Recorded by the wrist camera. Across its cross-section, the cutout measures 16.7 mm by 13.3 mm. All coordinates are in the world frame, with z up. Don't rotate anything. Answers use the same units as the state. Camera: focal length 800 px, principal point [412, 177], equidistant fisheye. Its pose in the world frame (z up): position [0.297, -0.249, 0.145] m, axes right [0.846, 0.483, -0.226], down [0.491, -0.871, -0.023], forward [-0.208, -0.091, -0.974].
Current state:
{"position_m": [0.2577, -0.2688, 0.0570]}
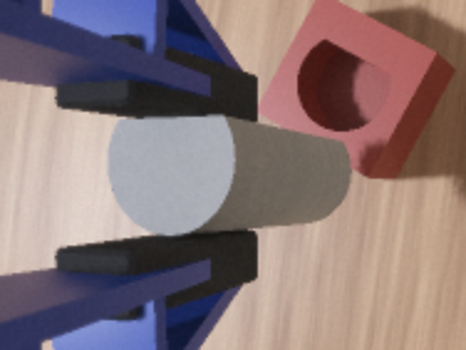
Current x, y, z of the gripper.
[0.2577, -0.2688, 0.0570]
